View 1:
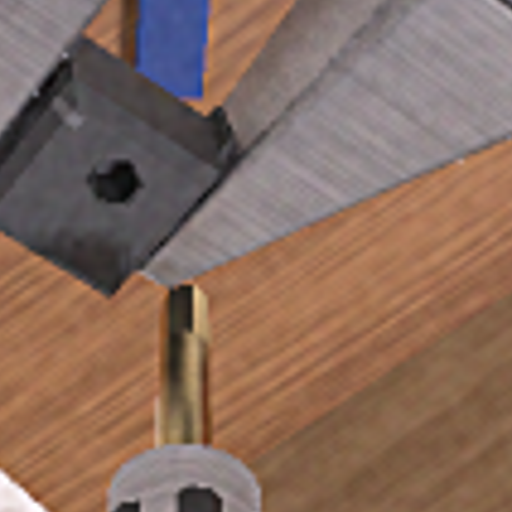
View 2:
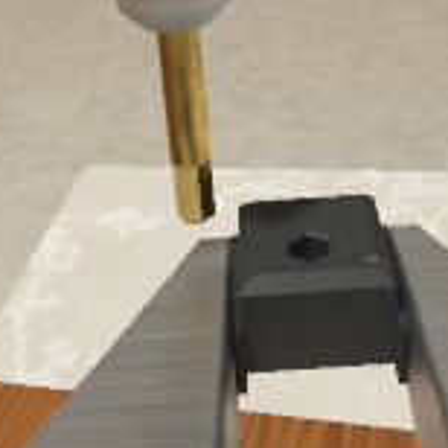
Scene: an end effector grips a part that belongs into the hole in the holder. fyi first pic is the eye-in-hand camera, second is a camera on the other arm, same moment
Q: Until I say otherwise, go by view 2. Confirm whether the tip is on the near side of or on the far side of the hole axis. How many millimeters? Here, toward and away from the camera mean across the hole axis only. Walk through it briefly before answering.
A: View 2: tip at [196, 216], hole at [308, 245]
View 1: tip at [184, 300], hole at [113, 183]
Let g be the gap along the axis, d the offset away from view 2's camera, and s the offset to the right in view 2
s ≈ -16.7 mm
In view 2 it looks 5.3 mm out along the axis: 0.81 g + 0.59 d + 0.04 s = 5.3
In view 1 it looks 8.5 mm across the axis (right is positive): -0.59 d - 0.81 s = 8.5
Solving: g = 1.2 mm, d = 8.5 mm
Answer: 8.5 mm to the far side
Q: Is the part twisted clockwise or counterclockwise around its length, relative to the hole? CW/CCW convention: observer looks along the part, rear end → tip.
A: Counterclockwise
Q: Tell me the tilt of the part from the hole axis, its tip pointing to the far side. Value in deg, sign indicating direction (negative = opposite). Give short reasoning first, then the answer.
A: Tip at [196, 216]
30 mm back along its center line: [178, 33]
If it were straight, that would be at [176, 40]
The difference has a component of 7.0 px to the far side
At about 2.64 px/mm, that's 7.0 / 2.64 = 2.7 mm
Its rear end leans asin(2.7 / 30) = 5° that way, so its tip points to the near side
Answer: -5
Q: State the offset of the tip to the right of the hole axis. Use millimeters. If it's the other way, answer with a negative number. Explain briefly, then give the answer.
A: Tip at [196, 216], hole at [308, 245]
Gap along the axis ≈ 1.4 mm
Pushed straight in, it lands at [197, 223]
Its miss has a component of 108.6 px left
Scale that way ≈ 6.52 px/mm
Offset = 108.6 / 6.52 = 16.7 mm
Answer: -16.7
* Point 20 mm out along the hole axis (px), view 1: [116, 272]
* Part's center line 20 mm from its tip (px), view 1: [184, 406]
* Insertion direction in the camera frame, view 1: [0.00, -0.53, 0.85]
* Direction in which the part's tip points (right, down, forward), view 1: [0.05, -0.59, 0.81]
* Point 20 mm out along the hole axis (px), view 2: [302, 128]
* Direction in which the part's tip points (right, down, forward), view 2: [0.07, 0.94, 0.32]
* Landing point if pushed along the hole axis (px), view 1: [183, 294]
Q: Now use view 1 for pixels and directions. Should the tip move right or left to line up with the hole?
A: Left
